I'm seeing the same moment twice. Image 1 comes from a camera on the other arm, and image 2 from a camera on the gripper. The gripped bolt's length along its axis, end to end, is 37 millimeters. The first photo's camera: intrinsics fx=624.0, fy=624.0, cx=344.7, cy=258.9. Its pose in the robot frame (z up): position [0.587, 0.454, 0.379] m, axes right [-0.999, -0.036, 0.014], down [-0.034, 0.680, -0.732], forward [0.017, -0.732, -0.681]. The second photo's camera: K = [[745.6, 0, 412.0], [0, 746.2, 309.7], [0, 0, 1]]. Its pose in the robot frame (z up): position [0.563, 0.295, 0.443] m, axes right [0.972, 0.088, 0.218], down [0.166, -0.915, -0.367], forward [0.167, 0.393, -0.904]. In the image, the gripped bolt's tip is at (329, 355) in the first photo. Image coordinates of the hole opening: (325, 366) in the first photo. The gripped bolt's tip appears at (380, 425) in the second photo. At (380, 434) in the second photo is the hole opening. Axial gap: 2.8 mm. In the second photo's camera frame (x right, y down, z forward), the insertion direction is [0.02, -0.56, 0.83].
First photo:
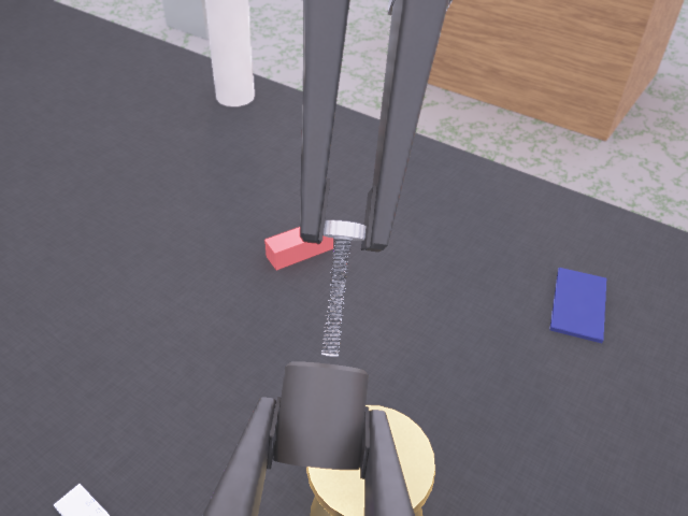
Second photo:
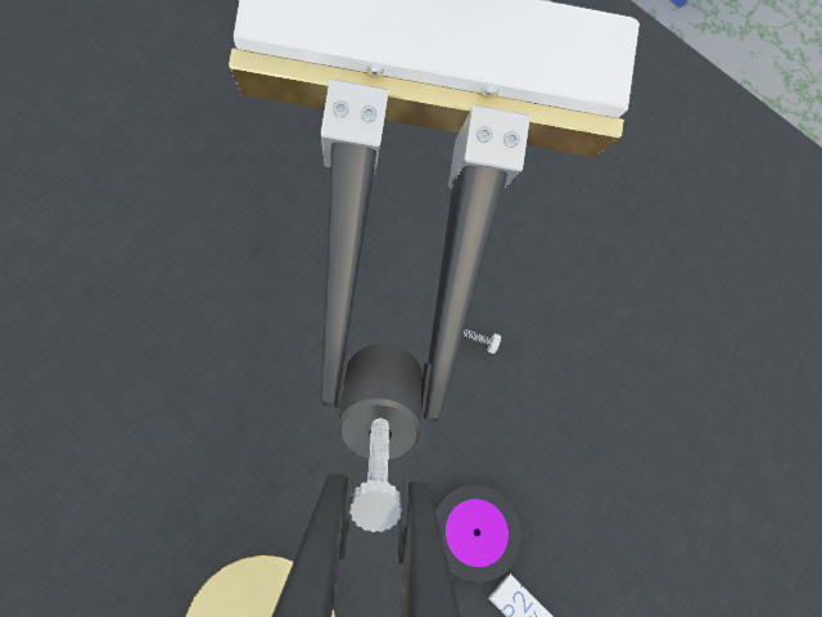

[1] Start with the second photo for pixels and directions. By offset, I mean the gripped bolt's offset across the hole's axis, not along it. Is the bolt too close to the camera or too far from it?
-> Too close
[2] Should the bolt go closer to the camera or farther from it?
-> Farther
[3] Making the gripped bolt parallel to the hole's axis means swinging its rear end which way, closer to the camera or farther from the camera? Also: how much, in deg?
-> Farther, 11°
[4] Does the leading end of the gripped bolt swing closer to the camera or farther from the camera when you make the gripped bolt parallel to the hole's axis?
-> Closer
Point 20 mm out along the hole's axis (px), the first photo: (333, 297)
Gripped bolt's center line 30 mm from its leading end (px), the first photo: (342, 247)
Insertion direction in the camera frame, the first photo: [-0.11, 0.96, -0.25]
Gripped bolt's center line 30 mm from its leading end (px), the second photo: (376, 493)
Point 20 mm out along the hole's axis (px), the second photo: (375, 487)
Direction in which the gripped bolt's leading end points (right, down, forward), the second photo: [-0.01, -0.40, 0.92]
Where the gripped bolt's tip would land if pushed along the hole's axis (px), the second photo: (380, 418)
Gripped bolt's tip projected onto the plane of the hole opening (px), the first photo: (328, 365)
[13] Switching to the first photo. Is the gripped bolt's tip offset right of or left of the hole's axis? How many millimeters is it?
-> Right, 0.8 mm
